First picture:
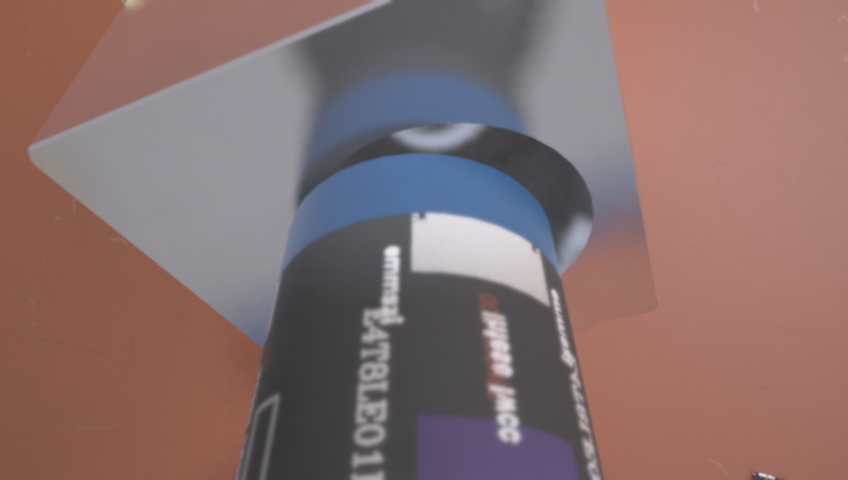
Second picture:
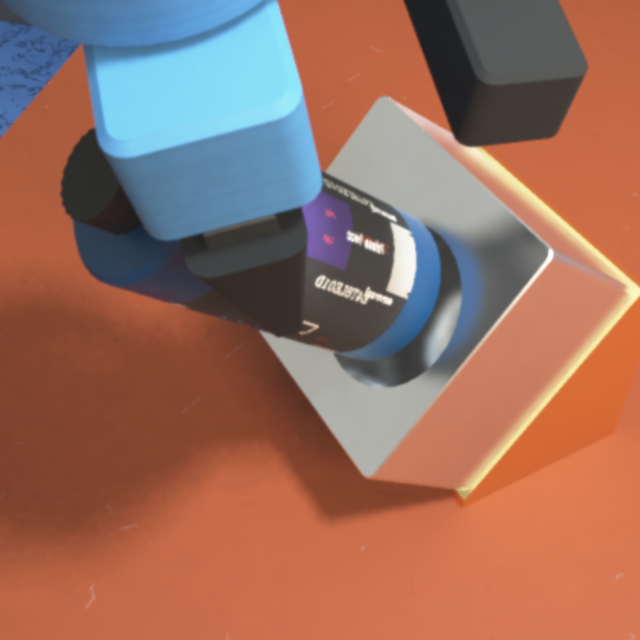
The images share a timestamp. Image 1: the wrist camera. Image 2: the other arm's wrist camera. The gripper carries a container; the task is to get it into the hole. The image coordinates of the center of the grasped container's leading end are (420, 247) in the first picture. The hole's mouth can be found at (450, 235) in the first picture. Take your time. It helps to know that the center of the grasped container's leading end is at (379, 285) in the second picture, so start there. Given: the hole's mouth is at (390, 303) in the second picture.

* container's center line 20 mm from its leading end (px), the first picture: (420, 334)
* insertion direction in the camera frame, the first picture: [-0.01, -0.76, 0.66]
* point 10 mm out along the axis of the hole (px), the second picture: (371, 297)
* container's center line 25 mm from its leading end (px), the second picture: (331, 266)
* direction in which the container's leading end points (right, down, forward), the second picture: [0.61, 0.24, 0.75]
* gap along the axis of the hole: 2.9 mm
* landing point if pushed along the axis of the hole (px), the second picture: (385, 287)
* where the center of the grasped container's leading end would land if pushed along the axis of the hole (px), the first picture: (419, 236)
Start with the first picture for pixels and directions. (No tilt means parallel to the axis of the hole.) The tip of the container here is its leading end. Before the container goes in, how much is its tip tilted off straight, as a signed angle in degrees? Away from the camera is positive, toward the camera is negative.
+2°
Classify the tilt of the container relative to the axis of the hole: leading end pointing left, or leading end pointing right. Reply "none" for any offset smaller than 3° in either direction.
none
